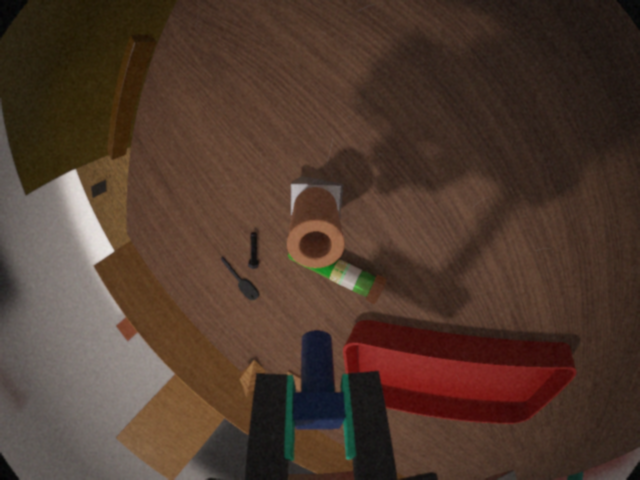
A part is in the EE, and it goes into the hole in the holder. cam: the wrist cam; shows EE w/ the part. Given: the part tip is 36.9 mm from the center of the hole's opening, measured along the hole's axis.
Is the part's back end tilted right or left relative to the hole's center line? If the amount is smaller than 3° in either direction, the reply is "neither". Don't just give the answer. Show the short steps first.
Tip at [316, 338]
30 mm back along its center line: [318, 409]
If it were straight, that would be at [318, 409]
The difference has a component of 0.2 px left
At about 3.03 px/mm, that's 0.2 / 3.03 = 0.1 mm
Its back end leans asin(0.1 / 30) = 0° that way
Final answer: neither

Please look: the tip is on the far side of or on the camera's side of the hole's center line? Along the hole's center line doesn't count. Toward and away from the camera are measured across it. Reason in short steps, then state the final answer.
Tip at [316, 338], hole at [315, 245]
Gap along the axis ≈ 36.9 mm
Pushed straight in, it lands at [315, 278]
Its miss has a component of 32.7 px away from the camera
Scale that way ≈ 1.62 px/mm
Offset = 32.7 / 1.62 = 20.2 mm
Final answer: far side

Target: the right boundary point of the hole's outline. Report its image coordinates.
[332, 245]

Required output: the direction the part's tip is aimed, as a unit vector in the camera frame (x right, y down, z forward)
[-0.03, -0.56, 0.83]

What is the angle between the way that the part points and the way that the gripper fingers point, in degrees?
0

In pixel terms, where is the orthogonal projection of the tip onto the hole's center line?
[317, 306]
